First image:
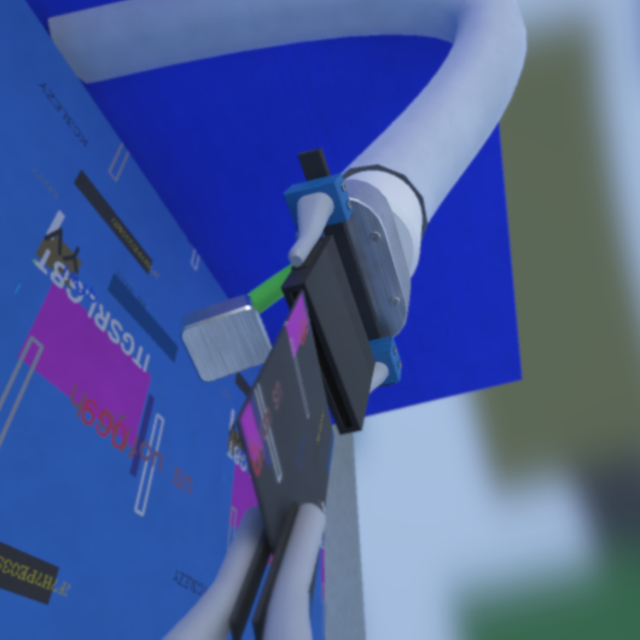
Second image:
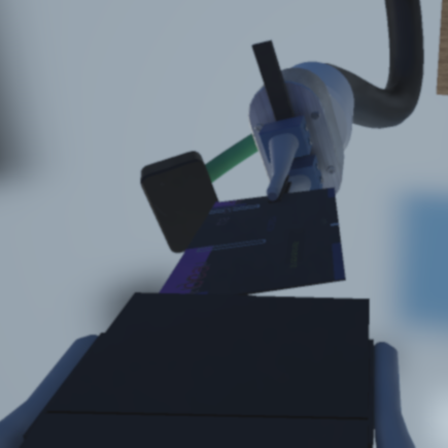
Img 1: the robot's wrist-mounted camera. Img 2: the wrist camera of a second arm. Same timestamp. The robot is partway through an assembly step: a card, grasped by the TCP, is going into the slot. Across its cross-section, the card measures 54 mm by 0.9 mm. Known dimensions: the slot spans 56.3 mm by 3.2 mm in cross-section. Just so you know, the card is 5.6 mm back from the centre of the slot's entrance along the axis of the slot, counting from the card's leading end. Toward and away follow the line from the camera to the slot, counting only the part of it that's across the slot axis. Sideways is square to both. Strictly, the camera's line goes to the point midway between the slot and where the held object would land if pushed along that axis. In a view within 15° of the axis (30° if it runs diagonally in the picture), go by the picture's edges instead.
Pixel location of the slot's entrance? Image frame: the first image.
(323, 364)

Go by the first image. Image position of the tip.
(318, 366)

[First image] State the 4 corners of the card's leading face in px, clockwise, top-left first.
(301, 294), (304, 293), (333, 433), (331, 433)

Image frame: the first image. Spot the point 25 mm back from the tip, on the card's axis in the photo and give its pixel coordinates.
(310, 400)

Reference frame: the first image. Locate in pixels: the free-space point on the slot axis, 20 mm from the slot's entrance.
(311, 397)

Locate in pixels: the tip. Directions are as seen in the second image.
(250, 293)

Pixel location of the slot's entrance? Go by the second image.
(254, 307)

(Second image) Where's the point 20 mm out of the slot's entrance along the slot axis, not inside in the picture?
(270, 263)

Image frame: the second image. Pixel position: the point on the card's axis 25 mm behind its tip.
(260, 254)

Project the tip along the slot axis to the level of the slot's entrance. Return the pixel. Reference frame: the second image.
(244, 307)

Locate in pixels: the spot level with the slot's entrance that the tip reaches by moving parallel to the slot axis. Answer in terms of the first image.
(321, 358)

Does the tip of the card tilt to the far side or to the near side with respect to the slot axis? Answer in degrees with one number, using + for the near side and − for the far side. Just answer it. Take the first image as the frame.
-10

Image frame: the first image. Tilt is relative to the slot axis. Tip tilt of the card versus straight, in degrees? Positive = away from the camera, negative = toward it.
+10°

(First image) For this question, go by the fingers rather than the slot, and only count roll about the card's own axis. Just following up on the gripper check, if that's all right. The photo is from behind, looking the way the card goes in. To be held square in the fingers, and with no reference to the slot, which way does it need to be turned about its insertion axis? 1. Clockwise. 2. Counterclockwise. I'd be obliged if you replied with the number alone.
1

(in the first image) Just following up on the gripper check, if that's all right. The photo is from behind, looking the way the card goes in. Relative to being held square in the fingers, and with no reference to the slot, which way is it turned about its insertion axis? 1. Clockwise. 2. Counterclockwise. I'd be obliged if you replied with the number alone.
2

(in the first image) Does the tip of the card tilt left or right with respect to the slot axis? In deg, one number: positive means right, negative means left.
-3

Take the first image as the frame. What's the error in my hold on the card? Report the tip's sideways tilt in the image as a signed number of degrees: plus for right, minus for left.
-3°

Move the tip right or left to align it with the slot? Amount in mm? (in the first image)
1.5 mm right

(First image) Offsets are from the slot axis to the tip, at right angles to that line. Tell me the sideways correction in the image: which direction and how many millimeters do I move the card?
Right, 1.5 mm

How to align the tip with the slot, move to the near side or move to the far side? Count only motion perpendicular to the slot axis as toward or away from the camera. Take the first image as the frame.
Far side

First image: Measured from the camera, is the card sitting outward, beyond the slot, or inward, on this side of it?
Inward

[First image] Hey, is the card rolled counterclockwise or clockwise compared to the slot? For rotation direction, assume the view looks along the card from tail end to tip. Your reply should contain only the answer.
Clockwise

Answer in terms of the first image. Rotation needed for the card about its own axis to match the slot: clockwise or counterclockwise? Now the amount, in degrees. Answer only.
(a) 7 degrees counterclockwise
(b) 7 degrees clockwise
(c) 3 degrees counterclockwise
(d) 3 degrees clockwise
a
